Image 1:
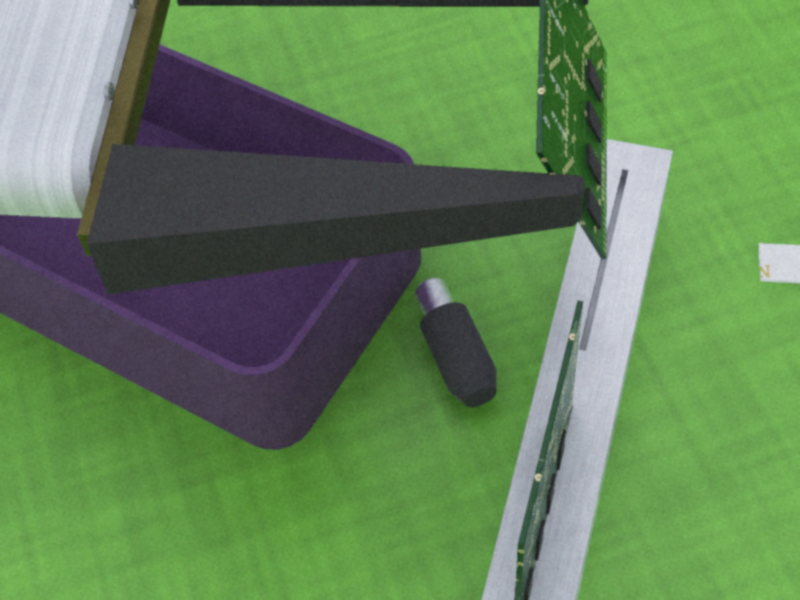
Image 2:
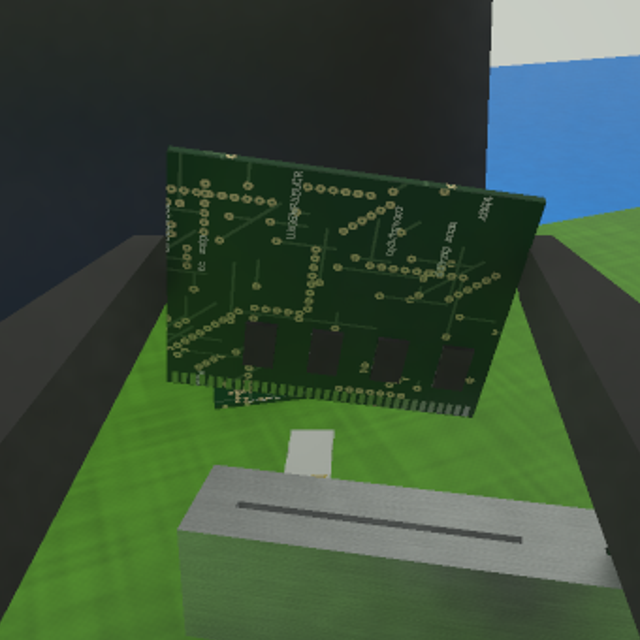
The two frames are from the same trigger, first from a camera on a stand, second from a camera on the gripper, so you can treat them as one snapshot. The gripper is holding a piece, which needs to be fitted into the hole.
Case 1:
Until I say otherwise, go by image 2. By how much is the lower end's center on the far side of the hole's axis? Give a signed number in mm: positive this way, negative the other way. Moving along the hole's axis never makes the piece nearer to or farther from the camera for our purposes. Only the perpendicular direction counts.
-2.4

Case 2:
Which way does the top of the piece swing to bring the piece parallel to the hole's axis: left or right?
Left

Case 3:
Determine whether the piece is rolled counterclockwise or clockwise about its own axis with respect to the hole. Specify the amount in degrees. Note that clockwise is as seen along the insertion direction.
Counterclockwise, 10°

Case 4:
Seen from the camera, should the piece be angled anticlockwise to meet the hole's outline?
No

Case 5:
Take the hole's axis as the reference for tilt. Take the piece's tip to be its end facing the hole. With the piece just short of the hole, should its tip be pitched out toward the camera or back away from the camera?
Out toward the camera
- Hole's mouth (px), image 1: [604, 256]
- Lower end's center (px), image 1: [604, 153]
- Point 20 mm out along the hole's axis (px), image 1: [609, 218]
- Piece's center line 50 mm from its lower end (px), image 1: [556, 63]
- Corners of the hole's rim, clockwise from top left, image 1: [621, 170], [628, 171], [586, 348], [579, 347]
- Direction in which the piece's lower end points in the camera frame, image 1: [0.38, 0.39, 0.84]
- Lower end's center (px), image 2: [321, 397]
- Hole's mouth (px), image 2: [374, 521]
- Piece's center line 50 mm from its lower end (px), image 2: [350, 230]
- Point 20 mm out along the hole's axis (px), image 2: [374, 450]
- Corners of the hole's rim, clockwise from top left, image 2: [240, 501], [518, 536], [518, 543], [237, 507]
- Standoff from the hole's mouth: 36.1 mm
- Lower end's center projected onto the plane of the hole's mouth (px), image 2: [324, 530]
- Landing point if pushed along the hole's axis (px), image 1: [596, 224]

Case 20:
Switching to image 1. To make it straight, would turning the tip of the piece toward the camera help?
Yes

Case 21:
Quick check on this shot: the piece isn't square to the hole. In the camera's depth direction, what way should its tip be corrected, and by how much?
Toward the camera, 11°
